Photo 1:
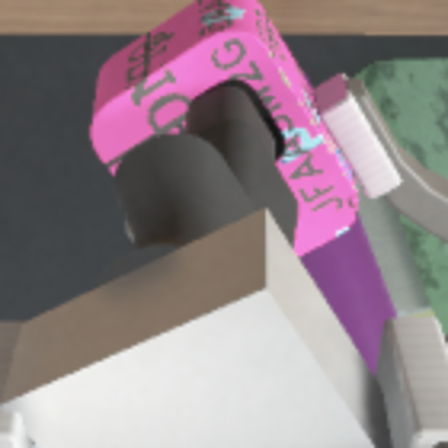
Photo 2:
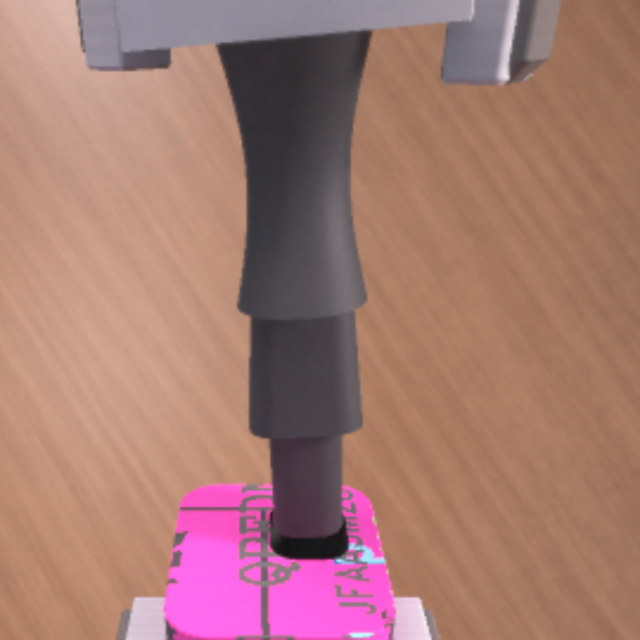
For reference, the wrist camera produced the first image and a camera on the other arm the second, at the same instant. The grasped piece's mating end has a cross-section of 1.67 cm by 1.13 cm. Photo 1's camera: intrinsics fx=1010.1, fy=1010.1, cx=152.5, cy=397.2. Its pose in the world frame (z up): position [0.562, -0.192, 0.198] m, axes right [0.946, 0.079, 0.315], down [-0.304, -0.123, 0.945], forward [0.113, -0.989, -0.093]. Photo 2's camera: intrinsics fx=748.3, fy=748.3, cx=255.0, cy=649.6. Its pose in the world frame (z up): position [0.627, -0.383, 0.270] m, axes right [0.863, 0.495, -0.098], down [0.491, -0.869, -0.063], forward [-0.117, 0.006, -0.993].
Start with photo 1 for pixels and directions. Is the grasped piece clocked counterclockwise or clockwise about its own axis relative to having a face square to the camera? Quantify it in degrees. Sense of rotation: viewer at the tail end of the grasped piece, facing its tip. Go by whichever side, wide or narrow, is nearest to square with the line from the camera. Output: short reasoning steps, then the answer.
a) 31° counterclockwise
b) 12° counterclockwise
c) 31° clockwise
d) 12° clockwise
Across its tip, its midline runs from [204, 144] to [259, 115]
Square to the camera, that would run from [200, 129] to [263, 130]
So it's rolled about 31° counterclockwise
Answer: a
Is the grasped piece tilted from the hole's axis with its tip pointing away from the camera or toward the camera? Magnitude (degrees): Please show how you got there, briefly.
If it were straight, the grasped piece would be seen about 27° from end-on
It's seen about 29° from end-on
Its tail end leans 29 - 27 = 2° away from the camera, so its tip points toward the camera
Answer: Toward, 2°
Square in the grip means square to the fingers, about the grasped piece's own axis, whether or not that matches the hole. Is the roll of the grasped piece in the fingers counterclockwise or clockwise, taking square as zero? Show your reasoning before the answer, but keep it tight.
Across its tip, its midline runs from [204, 144] to [259, 115]
Square in the fingers, that would run from [200, 129] to [263, 130]
So it's rolled about 31° counterclockwise
Answer: Counterclockwise
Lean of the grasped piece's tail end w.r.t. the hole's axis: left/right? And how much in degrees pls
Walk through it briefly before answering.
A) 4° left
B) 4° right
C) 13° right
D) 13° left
Tip at [231, 130]
50 mm back along its center line: [224, 313]
If it were straight, that would be at [247, 301]
The difference has a component of 24.1 px left
At about 7.42 px/mm, that's 24.1 / 7.42 = 3.2 mm
Its tail end leans asin(3.2 / 50) = 4° that way, so its tip points right
Answer: A
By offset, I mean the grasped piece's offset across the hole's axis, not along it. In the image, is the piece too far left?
Yes
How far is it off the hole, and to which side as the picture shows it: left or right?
0.8 mm to the left
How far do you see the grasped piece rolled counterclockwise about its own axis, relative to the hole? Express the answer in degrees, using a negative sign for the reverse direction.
-2
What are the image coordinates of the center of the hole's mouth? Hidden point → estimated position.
[236, 131]
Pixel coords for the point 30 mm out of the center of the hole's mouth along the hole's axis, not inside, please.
[245, 222]
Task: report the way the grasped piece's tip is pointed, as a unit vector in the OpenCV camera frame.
[0.07, -0.69, 0.72]
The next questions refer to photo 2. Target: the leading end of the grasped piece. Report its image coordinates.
[308, 513]
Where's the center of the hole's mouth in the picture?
[308, 530]
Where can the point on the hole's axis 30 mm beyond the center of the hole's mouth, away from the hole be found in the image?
[317, 351]
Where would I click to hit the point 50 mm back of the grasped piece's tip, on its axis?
[297, 170]
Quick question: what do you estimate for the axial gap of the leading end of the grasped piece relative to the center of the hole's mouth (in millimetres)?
2.4 mm
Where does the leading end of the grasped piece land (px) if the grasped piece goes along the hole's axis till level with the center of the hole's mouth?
[307, 525]
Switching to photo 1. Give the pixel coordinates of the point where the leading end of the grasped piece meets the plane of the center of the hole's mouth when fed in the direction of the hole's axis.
[231, 123]
